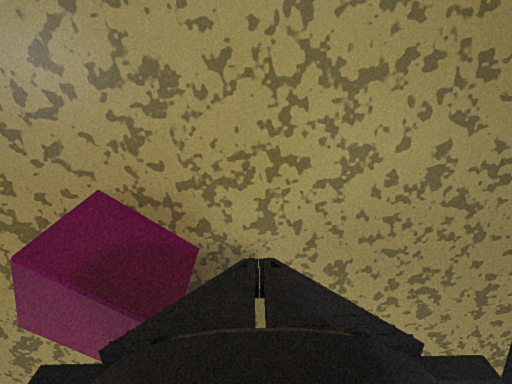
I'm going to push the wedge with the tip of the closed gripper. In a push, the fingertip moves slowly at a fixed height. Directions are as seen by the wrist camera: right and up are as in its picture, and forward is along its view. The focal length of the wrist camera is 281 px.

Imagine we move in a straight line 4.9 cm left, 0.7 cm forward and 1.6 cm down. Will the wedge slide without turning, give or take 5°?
Yes
